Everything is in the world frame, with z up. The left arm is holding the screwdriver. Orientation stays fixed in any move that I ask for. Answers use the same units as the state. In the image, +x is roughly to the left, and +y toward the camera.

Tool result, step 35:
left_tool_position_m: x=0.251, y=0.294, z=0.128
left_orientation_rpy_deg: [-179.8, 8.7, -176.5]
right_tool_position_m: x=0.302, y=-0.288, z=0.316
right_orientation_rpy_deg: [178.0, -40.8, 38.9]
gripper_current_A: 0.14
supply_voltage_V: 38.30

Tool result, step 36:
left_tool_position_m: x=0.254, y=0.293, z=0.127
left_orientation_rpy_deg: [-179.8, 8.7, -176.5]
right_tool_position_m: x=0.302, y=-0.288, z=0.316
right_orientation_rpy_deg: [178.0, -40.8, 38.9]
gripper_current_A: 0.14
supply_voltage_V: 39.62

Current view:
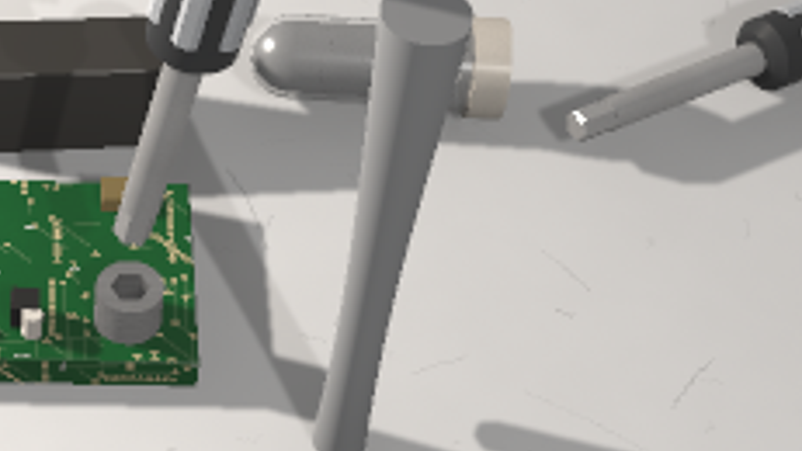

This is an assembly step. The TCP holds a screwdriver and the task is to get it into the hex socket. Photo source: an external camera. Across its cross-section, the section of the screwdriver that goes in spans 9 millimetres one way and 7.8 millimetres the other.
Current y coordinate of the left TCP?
0.293 m
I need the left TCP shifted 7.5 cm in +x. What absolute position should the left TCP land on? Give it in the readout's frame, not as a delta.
x=0.329, y=0.293, z=0.127
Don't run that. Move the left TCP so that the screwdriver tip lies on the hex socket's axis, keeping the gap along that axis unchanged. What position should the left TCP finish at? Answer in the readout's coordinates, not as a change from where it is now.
x=0.253, y=0.294, z=0.127
